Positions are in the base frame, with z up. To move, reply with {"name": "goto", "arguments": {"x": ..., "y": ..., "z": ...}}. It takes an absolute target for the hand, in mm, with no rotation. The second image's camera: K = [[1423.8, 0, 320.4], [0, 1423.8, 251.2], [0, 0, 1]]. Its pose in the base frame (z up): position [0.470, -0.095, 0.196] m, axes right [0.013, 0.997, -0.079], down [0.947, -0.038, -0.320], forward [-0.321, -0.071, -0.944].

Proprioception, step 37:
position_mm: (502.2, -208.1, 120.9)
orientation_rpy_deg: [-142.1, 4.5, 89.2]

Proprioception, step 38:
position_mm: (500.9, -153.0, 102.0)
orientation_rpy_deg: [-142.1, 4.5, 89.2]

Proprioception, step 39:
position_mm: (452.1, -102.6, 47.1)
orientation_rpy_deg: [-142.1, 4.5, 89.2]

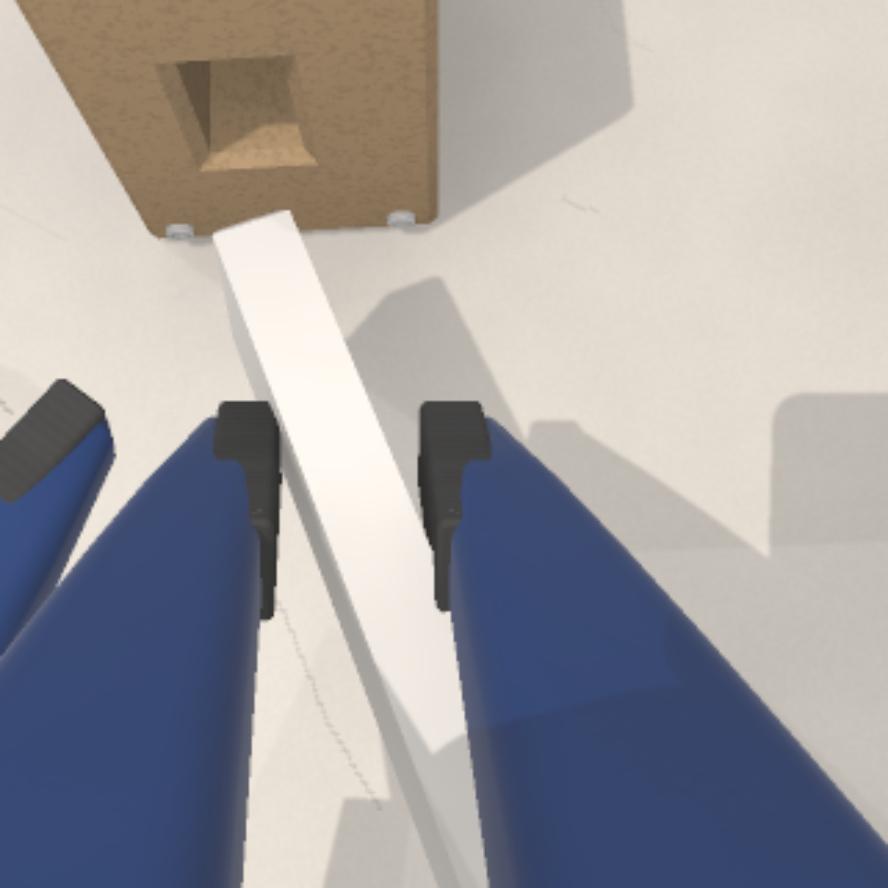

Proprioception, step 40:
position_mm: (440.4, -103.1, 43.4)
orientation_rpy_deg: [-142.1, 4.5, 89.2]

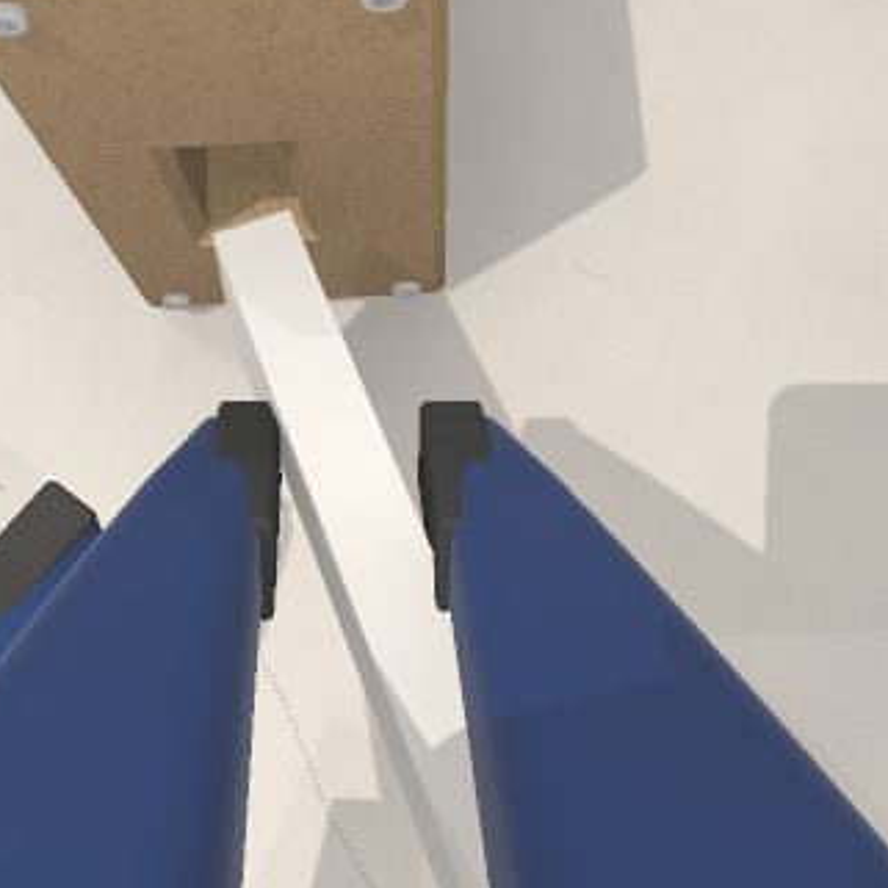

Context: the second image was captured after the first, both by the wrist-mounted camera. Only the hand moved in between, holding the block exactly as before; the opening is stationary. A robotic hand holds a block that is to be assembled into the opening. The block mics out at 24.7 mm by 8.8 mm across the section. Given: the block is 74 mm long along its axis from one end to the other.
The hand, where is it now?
(440.4, -103.1, 43.4)
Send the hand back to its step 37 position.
{"name": "goto", "arguments": {"x": 502.2, "y": -208.1, "z": 120.9}}
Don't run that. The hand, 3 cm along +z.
{"name": "goto", "arguments": {"x": 440.4, "y": -103.1, "z": 73.4}}
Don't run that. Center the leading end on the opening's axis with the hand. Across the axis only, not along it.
{"name": "goto", "arguments": {"x": 440.4, "y": -104.3, "z": 47.2}}
